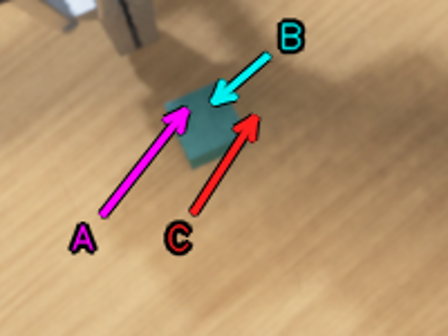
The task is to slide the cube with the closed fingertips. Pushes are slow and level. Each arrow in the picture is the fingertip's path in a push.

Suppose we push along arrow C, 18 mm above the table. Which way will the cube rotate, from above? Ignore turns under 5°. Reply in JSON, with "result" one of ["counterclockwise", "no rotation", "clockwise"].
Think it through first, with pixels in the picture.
The push goes from (194, 211) to (254, 118).
In the picture, it goes mostly up.
The center of mass is at (206, 125).
The push's line passes right of the center of mass.
Pushing up, right of the center of mass, turns it counterclockwise.
Answer: {"result": "counterclockwise"}
